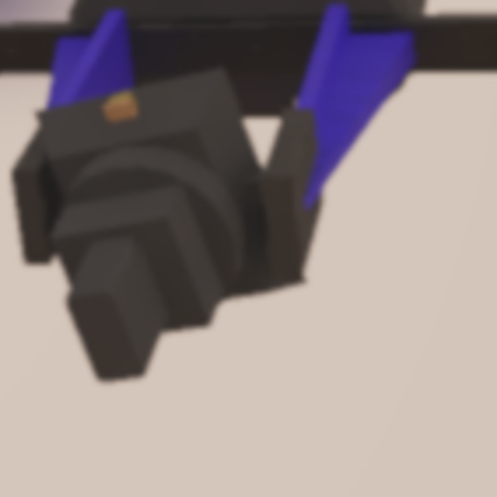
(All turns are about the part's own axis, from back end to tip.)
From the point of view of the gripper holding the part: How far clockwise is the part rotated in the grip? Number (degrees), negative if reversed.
14
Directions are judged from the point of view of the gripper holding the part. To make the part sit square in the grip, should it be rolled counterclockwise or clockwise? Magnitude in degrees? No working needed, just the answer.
14° counterclockwise
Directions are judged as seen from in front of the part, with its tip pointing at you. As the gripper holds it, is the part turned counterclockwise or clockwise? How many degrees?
14° counterclockwise
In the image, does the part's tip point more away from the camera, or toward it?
toward
